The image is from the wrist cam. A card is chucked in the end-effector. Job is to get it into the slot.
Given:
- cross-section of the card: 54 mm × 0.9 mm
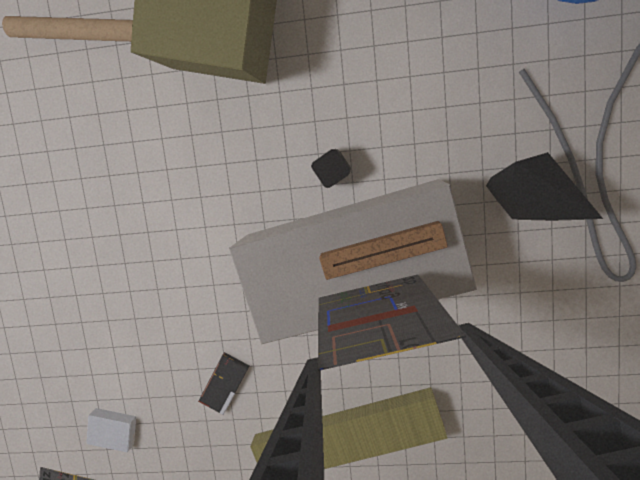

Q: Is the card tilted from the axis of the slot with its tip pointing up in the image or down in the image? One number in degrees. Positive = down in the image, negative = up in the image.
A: 0.4

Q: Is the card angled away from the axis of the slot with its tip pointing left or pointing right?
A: left

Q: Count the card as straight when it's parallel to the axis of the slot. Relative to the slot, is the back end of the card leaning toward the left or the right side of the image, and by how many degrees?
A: Toward the right side, 5.6 degrees

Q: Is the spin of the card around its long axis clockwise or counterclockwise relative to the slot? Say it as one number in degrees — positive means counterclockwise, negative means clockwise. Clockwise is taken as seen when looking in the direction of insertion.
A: -3.2

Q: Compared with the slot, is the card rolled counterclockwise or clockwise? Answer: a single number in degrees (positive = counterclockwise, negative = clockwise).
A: -3.2

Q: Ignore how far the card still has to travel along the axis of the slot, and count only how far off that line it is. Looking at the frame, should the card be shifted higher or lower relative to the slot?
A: Higher

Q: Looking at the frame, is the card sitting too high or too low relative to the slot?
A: Too low
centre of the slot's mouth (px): [382, 252]
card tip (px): [368, 286]
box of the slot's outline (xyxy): [334, 237, 432, 266]
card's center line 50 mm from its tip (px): [379, 318]
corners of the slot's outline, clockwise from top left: [334, 264], [431, 237], [432, 240], [334, 266]
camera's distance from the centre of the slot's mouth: 25.8 cm
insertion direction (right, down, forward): [0.10, -0.19, 0.98]
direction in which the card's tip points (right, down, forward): [0.00, -0.18, 0.98]
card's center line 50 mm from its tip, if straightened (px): [368, 319]
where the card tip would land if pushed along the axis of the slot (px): [368, 285]
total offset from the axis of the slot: 20 mm
